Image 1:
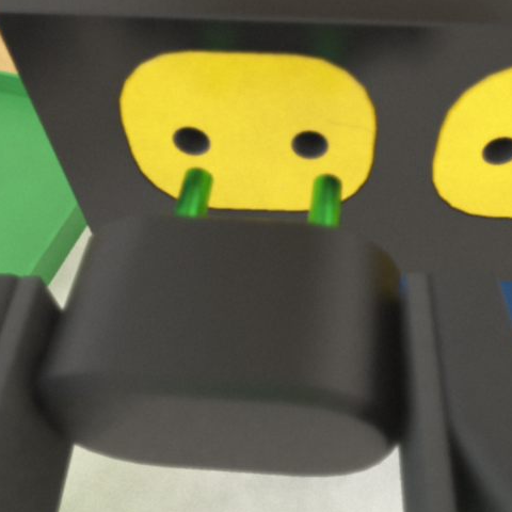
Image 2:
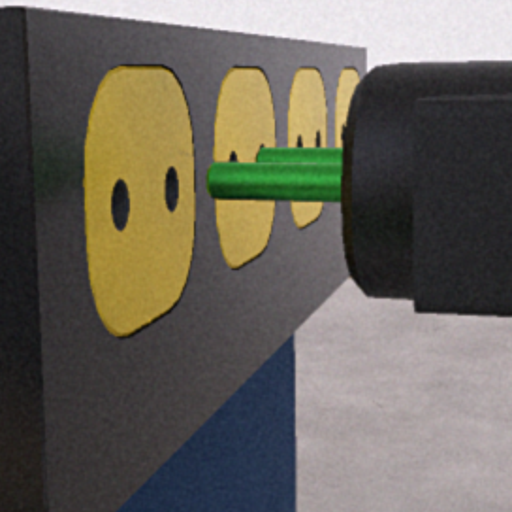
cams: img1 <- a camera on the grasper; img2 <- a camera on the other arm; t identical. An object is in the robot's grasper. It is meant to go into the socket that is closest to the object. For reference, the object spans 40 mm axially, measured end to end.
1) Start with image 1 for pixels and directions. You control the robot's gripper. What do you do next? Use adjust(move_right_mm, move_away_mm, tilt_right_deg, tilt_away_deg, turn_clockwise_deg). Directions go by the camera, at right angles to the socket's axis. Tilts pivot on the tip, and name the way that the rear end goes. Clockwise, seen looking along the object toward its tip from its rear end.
adjust(-2.6, 3.3, 3, -1, 1)

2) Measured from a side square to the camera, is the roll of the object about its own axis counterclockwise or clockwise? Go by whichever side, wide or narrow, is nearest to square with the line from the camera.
counterclockwise
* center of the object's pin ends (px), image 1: [263, 178]
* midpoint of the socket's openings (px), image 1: [250, 143]
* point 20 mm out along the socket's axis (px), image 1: [238, 239]
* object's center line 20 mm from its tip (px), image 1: [243, 290]
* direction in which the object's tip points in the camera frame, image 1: [0.07, -0.84, 0.54]
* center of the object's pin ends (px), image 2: [236, 171]
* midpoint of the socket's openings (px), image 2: [147, 196]
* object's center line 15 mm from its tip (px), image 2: [356, 173]
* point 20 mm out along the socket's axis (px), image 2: [306, 197]
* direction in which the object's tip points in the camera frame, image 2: [-0.93, -0.04, 0.36]
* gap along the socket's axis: 11 mm
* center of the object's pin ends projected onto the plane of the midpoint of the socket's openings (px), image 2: [155, 171]
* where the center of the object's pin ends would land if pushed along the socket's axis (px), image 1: [268, 130]
